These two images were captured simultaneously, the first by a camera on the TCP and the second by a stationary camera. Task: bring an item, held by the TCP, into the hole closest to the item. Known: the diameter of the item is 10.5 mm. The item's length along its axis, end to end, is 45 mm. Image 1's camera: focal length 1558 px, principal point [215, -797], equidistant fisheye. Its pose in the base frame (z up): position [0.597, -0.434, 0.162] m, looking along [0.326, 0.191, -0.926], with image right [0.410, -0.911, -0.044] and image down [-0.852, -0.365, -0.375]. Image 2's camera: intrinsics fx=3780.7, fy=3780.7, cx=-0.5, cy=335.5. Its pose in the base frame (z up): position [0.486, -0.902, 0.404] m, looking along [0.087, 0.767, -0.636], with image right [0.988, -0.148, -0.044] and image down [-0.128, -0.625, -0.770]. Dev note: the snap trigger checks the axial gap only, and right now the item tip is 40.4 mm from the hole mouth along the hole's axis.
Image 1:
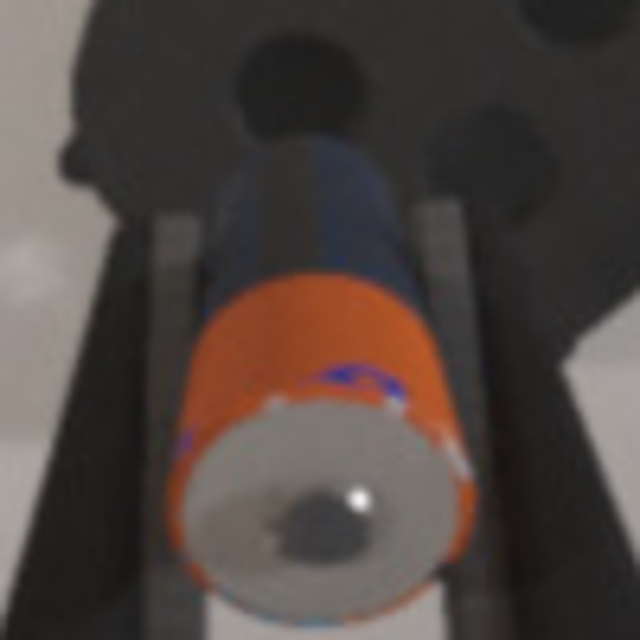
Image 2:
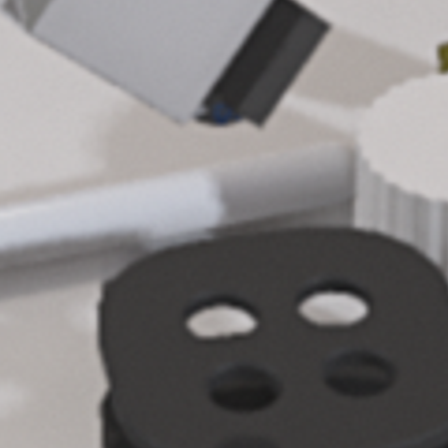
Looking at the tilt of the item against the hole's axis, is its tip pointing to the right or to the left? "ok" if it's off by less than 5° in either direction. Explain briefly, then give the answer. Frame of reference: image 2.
Tip at [219, 107]
10 mm back along its center line: [219, 54]
If it were straight, that would be at [219, 54]
The difference has a component of 0.1 px to the left
At about 6.68 px/mm, that's 0.1 / 6.68 = 0.0 mm
Its tail end leans asin(0.0 / 10) = 0° that way
=> ok
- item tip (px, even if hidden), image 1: [306, 213]
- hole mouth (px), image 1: [300, 96]
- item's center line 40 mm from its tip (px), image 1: [319, 471]
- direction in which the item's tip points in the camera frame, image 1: [0.04, 0.37, 0.93]
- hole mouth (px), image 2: [221, 313]
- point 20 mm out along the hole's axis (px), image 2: [220, 213]
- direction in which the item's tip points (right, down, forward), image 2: [0.05, 0.77, 0.64]
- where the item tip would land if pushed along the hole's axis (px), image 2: [221, 313]
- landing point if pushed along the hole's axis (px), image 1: [300, 96]
